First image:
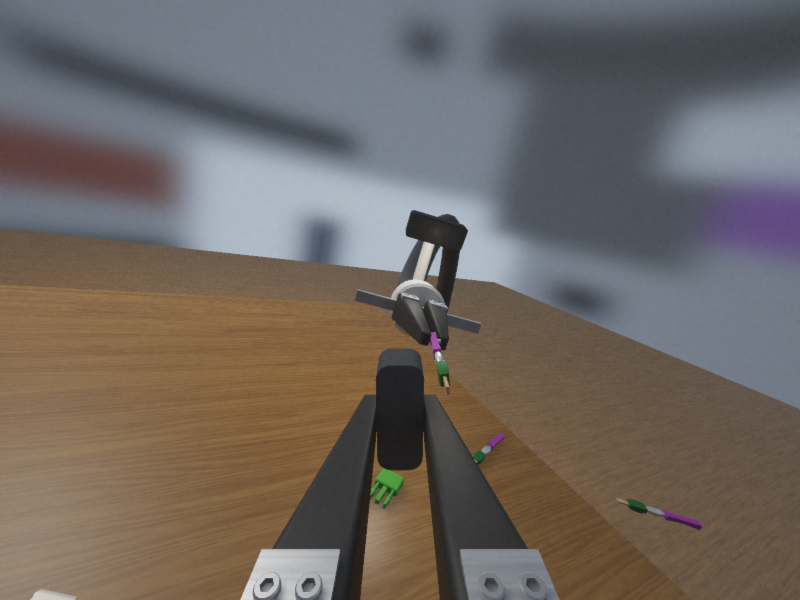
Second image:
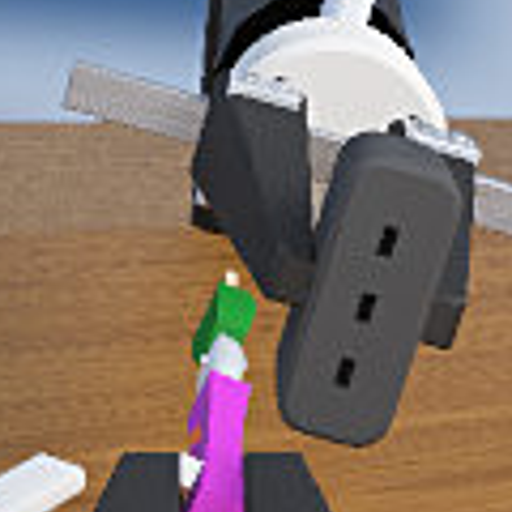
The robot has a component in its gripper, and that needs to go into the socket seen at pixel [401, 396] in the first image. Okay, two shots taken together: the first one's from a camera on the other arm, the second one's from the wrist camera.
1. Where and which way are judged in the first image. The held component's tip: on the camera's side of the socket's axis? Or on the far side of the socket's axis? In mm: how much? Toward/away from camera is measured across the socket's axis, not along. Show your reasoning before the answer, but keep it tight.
The first image: tip at (448, 390), socket at (401, 396)
The second image: tip at (226, 283), socket at (365, 308)
Let g be the gap along the axis, d the offset away from the first image's camera, and s the offset to the right in the first image
s ≈ 23.8 mm
In the first image it looks 2.6 mm out along the axis: 0.51 g - 0.85 d + 0.12 s = 2.6
In the second image it looks -8.7 mm out along the axis: 0.35 g + 0.74 d - 0.58 s = -8.7
Solving: g = 6.1 mm, d = 4.0 mm
Answer: Far side, 4.0 mm
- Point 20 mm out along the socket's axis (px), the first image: (400, 377)
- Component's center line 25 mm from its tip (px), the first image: (441, 368)
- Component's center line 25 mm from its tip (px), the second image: (222, 340)
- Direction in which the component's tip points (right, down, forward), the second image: [0.03, -0.19, 0.98]
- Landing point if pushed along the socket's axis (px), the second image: (226, 271)
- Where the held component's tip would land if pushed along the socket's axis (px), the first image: (449, 396)
